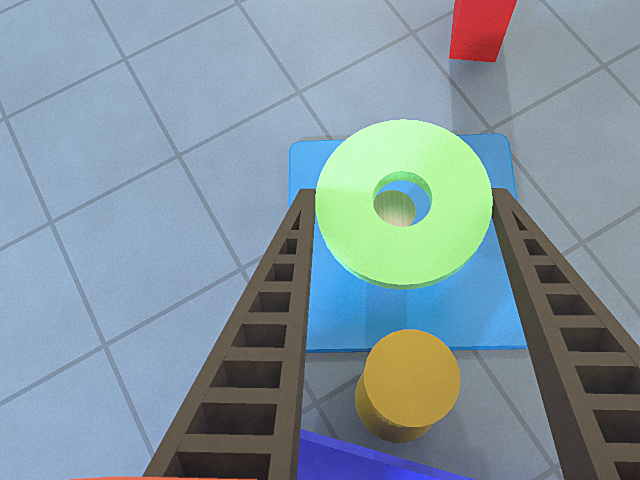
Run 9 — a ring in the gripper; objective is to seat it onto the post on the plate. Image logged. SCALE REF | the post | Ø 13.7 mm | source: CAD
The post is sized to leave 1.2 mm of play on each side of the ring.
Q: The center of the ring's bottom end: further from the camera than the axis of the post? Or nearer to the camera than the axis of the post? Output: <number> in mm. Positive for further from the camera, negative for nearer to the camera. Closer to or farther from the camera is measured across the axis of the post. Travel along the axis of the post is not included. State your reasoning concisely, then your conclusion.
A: Leading end at [401, 207], post at [392, 210]
Gap along the axis ≈ 9.3 mm
Pushed straight on, it lands at [399, 219]
Its miss has a component of 7.7 px nearer to the camera
Scale that way ≈ 3.1 px/mm
Offset = 7.7 / 3.1 = 2.5 mm
Final answer: -2.5

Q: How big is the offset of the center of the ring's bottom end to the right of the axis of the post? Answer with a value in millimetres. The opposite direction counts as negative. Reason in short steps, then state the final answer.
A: Leading end at [401, 207], post at [392, 210]
Gap along the axis ≈ 9.3 mm
Pushed straight on, it lands at [399, 219]
Its miss has a component of 8.1 px to the right
Scale that way ≈ 3.39 px/mm
Offset = 8.1 / 3.39 = 2.4 mm
Final answer: 2.4

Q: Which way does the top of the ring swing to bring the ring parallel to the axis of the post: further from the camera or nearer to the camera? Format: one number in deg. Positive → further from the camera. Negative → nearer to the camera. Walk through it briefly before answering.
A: If it were straight, the ring would be seen about 24° from end-on
It's seen about 20° from end-on
Its top leans 24 - 20 = 4° nearer to the camera, so its leading end points further from the camera
Final answer: 4
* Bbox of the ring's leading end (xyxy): [318, 131, 487, 289]
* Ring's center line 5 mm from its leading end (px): [402, 200]
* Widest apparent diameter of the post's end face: 46 px
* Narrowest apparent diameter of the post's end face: 42 px
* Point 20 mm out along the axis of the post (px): [396, 181]
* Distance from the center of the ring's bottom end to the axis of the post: 3.5 mm
